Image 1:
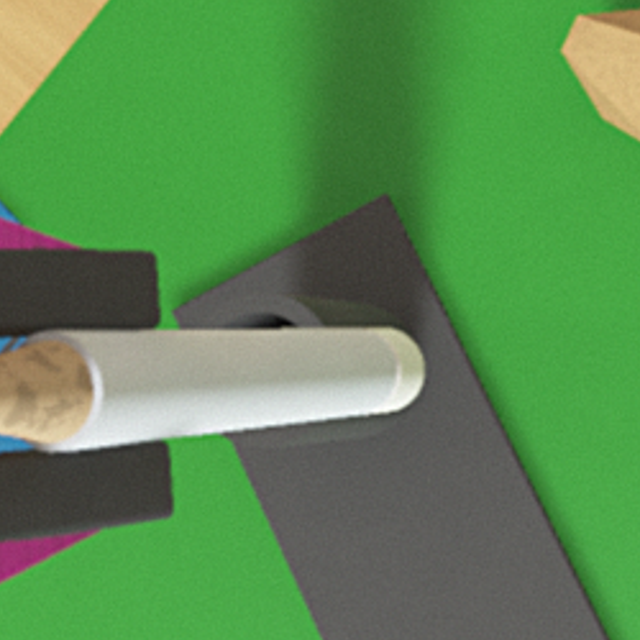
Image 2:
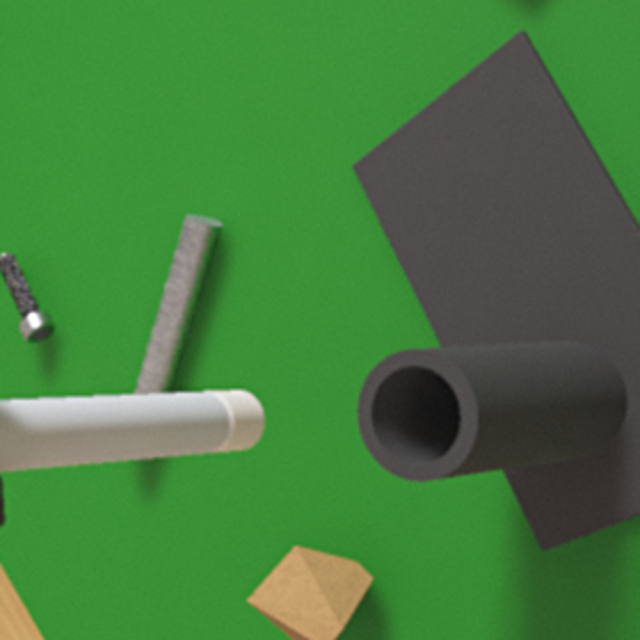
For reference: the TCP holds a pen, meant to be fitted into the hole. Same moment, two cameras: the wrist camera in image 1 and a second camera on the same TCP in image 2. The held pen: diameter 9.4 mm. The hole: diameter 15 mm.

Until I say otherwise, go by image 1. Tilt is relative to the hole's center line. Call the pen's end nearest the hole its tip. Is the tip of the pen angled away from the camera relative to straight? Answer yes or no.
no
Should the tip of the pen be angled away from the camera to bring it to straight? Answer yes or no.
yes
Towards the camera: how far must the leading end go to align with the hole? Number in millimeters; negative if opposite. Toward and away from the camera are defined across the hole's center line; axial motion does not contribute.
-20.7
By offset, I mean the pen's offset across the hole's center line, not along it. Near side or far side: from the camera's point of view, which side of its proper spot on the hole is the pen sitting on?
Near side
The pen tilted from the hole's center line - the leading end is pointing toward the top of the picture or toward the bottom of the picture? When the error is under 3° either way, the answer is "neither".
neither
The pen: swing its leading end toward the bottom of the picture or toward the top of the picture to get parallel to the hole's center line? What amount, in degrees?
Down, 1°
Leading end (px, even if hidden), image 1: (387, 369)
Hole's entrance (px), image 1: (260, 369)
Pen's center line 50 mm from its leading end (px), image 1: (187, 382)
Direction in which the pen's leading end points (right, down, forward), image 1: [0.54, -0.01, 0.84]
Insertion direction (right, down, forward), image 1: [0.47, 0.01, 0.88]
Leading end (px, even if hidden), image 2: (243, 420)
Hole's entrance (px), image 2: (414, 415)
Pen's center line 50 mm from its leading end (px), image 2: (8, 435)
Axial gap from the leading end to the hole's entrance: 14.1 mm
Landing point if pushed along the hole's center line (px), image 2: (302, 414)
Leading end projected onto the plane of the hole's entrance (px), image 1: (419, 369)
